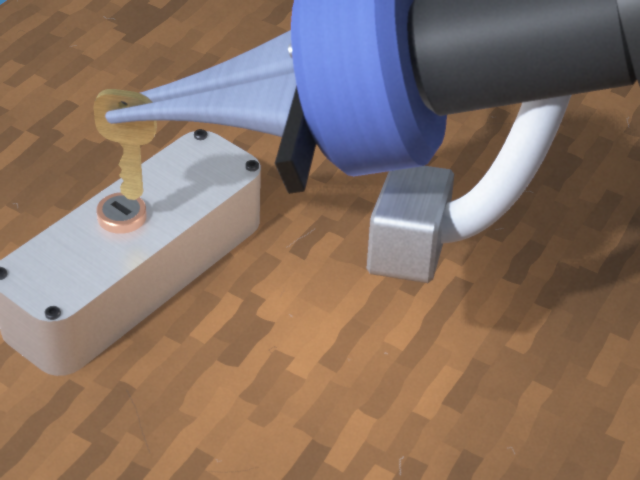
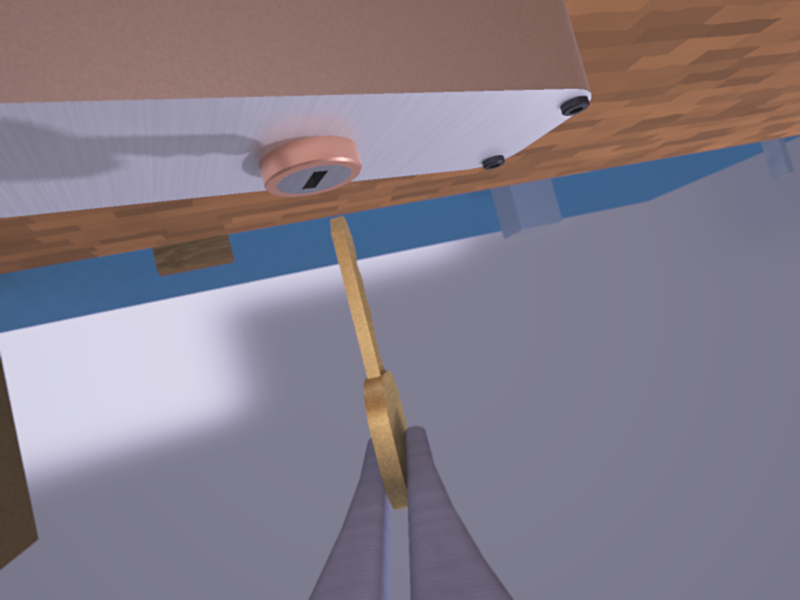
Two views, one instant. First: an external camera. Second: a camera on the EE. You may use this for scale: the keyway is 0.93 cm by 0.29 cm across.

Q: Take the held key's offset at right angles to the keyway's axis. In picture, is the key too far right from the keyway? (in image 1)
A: Yes

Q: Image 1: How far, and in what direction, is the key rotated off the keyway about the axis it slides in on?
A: 30 degrees counterclockwise

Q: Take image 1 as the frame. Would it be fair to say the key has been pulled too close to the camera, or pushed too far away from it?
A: pulled
